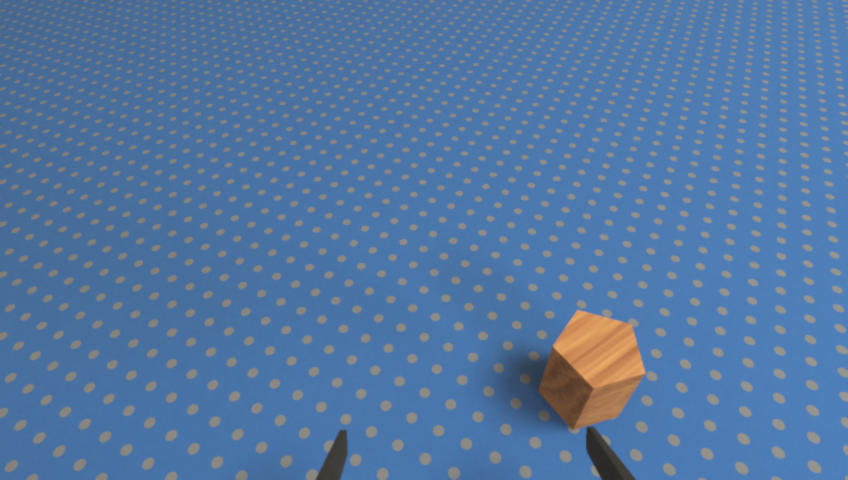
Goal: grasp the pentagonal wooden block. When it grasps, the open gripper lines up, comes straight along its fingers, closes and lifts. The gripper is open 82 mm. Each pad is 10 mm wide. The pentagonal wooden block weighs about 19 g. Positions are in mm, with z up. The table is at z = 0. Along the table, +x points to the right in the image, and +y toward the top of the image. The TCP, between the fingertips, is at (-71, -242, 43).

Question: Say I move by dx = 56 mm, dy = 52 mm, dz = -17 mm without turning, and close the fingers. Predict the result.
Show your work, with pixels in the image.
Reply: Open fingertips: (493, 335) and (681, 332)
Their height above the table: 25 mm
Way in: clear.
The fingers overlap it by 28 mm from their tips.
Width at the pads: 33 mm
Once gripped, the pads press on it head-on.
Weight: about 19 g
Center of mass: (588, 371)
The pads can hold that.
Answer: It's held firmly, and lifts cleanly.

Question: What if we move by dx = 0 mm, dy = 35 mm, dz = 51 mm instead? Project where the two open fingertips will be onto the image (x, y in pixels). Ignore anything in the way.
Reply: (336, 270) and (596, 264)

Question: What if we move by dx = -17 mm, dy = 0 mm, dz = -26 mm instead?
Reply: (311, 466) and (525, 464)

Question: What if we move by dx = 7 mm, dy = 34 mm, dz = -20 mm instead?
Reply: (379, 377) and (576, 374)
